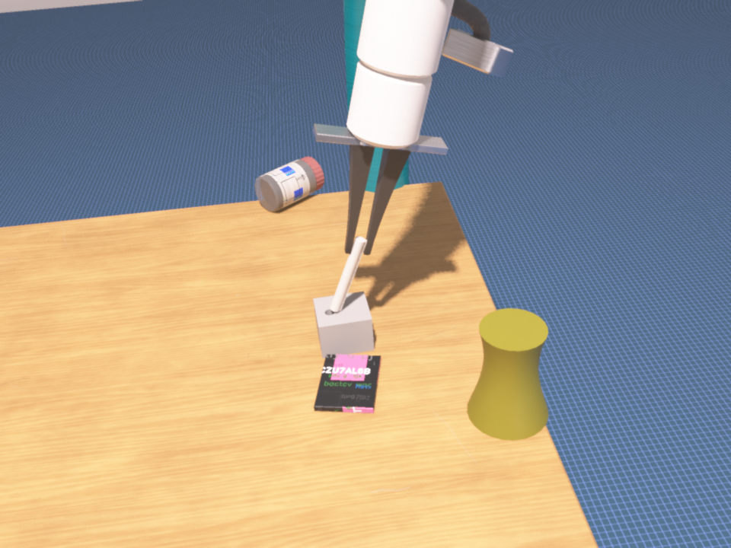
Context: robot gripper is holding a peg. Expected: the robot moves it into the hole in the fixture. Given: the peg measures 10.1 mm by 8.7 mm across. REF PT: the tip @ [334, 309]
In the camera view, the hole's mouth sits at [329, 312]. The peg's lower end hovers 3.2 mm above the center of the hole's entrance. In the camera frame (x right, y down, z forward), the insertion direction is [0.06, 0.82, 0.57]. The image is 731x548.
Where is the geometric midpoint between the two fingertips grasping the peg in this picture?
[357, 253]

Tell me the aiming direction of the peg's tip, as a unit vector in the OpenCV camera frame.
[-0.31, 0.80, 0.51]

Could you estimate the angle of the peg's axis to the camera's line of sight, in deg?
57°

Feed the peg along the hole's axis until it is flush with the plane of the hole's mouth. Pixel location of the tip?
[334, 311]

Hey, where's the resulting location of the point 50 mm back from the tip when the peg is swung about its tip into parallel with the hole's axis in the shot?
[329, 261]

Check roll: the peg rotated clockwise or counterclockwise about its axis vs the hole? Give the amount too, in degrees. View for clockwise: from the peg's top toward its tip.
Hard to tell from this view: probably between 12° clockwise and 22° counterclockwise. A closer look or another angle would help.

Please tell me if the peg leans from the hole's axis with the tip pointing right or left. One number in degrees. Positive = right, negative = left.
-22

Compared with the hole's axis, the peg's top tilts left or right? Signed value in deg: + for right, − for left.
22

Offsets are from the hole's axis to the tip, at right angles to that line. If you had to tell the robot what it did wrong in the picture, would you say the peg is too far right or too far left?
I'd say it's too far right.

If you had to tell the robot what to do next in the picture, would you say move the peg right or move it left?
I'd say move it left.
